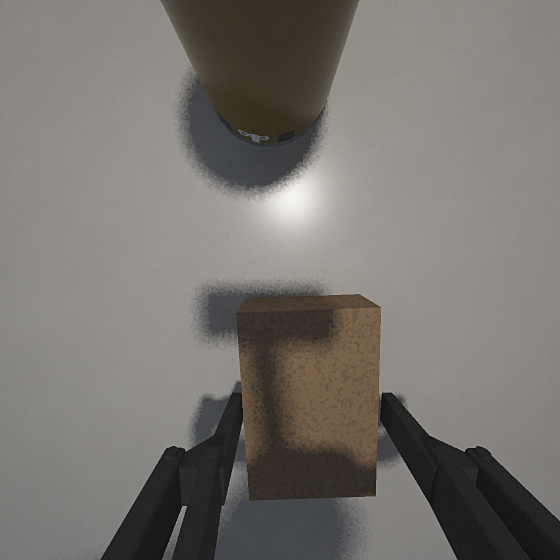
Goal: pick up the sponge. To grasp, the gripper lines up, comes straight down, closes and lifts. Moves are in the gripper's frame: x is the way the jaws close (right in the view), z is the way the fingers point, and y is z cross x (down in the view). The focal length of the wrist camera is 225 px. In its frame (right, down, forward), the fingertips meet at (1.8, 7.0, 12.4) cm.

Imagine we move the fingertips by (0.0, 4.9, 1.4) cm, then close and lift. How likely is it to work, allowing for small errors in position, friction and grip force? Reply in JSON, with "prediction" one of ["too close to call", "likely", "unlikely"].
{"prediction": "likely"}

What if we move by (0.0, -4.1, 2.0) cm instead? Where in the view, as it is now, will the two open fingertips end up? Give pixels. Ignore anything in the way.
(246, 321) and (370, 322)

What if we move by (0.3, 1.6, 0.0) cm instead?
(248, 432) and (383, 432)

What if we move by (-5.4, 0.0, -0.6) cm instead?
(137, 414) and (283, 414)

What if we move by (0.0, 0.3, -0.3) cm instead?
(242, 414) and (382, 414)
